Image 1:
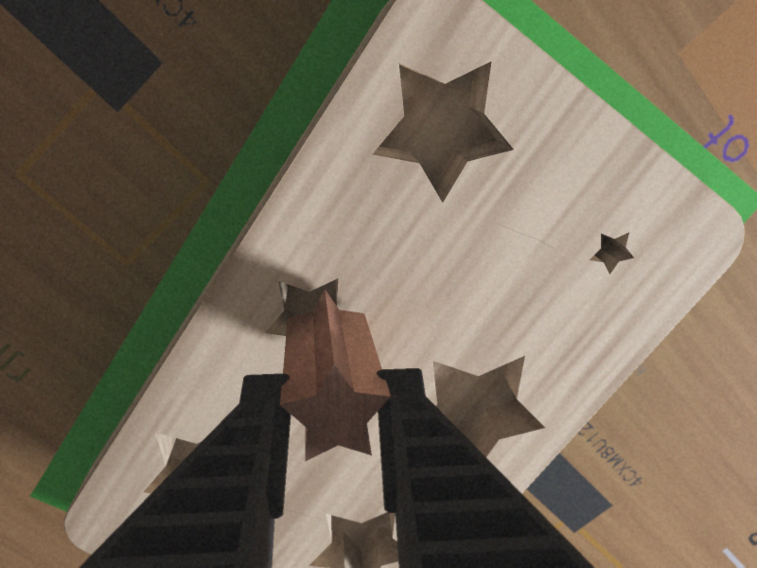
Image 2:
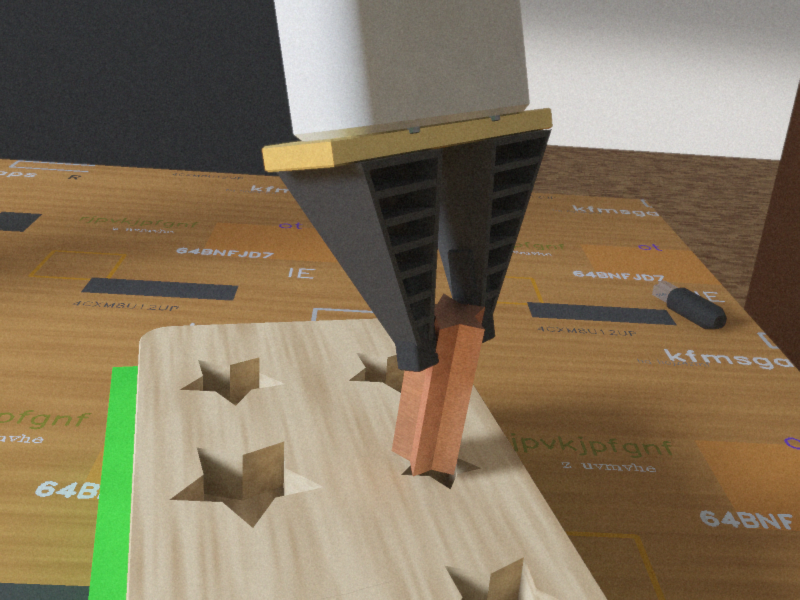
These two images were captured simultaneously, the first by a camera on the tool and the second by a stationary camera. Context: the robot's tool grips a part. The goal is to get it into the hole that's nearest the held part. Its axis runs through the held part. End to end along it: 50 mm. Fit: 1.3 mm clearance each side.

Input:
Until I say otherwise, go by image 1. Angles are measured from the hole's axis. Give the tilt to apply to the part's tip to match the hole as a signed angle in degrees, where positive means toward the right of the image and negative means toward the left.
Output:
+2°
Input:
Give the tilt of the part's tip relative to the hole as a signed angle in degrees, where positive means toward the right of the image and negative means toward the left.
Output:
-2°
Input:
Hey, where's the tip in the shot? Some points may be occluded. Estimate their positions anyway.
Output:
[326, 327]
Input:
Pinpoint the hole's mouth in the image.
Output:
[310, 316]
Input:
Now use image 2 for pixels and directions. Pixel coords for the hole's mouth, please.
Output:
[438, 463]
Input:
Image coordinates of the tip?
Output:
[426, 456]
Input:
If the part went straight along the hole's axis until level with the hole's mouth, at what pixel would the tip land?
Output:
[425, 467]
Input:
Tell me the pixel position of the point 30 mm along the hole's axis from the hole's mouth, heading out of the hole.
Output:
[447, 375]
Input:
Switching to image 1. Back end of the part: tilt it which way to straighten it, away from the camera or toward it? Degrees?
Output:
Away from the camera, 7°
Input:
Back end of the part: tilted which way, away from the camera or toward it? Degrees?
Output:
Toward the camera, 7°
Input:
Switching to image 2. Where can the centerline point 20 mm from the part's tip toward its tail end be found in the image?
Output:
[436, 402]
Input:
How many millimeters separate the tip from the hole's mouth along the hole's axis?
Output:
4 mm
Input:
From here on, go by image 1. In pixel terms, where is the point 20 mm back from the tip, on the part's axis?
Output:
[330, 356]
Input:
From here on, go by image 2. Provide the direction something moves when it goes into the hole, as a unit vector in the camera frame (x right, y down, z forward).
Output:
[-0.07, 0.92, 0.40]
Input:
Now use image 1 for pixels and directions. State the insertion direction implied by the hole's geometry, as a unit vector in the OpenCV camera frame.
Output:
[-0.08, -0.37, 0.93]
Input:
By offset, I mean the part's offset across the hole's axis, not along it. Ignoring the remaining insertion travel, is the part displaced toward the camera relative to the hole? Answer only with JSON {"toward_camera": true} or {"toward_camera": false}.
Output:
{"toward_camera": false}
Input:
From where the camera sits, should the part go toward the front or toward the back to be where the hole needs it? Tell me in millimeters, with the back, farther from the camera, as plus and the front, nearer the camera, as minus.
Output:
-1 mm
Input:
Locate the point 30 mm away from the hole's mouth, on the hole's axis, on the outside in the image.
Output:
[308, 374]
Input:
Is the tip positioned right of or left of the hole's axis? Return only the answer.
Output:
Right
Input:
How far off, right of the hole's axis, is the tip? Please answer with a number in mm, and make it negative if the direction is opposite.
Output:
4
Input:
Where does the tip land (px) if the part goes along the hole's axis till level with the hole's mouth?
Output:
[326, 321]
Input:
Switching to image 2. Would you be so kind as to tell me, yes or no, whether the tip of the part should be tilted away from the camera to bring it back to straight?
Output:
No
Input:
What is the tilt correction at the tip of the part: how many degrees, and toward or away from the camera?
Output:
6° toward the camera
